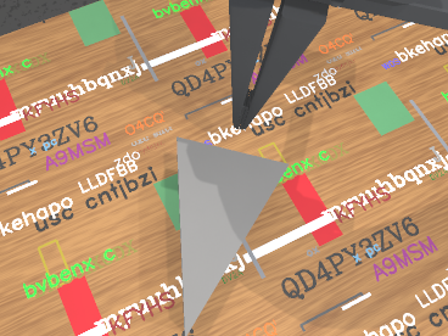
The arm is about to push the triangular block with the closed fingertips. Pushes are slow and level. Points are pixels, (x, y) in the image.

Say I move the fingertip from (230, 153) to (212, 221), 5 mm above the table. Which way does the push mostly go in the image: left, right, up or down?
down

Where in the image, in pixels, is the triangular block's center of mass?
(214, 218)

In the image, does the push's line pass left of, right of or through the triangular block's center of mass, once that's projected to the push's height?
Through it

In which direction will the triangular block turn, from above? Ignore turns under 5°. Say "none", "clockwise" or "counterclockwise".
none
